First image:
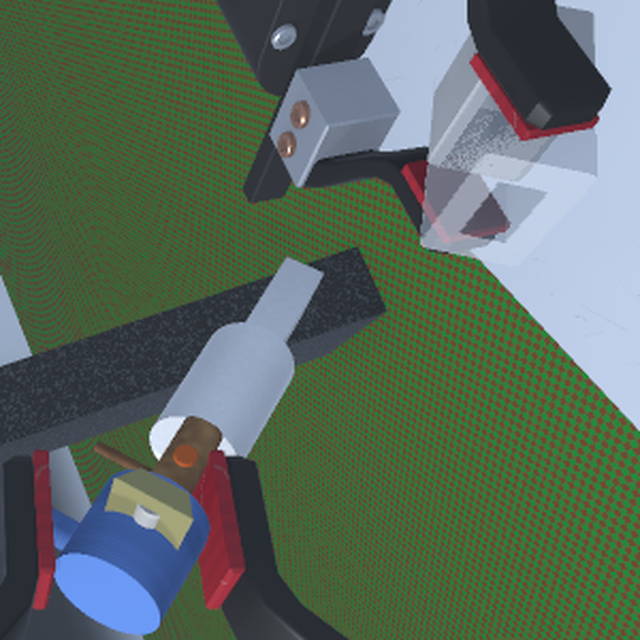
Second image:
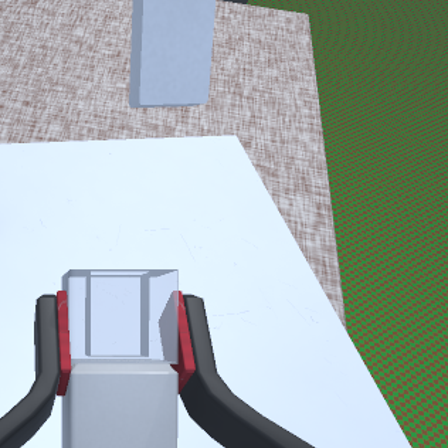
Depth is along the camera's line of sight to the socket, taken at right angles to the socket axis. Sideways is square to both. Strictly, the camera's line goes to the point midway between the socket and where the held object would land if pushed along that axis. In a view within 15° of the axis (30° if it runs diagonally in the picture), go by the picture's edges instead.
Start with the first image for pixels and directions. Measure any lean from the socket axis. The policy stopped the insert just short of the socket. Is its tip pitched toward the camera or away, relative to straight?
Its tip is pitched away from the camera.
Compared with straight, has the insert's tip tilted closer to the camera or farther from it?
Farther from the camera.
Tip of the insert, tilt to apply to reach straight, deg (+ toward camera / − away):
8°
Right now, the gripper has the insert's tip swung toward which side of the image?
Right
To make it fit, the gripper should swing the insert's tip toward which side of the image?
Left
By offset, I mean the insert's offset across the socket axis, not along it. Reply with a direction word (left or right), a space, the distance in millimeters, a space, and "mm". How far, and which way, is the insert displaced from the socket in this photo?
left 28.5 mm
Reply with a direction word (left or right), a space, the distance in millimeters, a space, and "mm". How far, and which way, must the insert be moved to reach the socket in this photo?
right 28.5 mm
